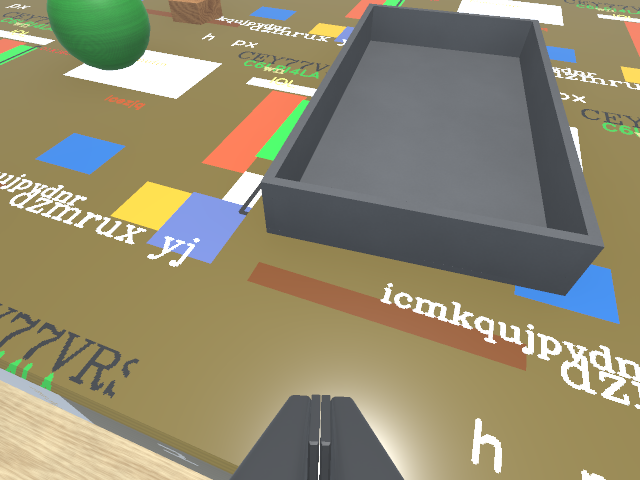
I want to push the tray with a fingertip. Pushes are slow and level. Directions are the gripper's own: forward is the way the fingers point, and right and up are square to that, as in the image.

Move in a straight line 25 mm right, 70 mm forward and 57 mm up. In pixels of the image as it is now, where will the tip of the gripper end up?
(384, 196)

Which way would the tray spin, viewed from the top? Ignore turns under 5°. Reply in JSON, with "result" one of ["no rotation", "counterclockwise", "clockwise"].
{"result": "no rotation"}

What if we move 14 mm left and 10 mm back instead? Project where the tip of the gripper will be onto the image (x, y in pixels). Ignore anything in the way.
(263, 436)

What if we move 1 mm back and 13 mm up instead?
(321, 367)
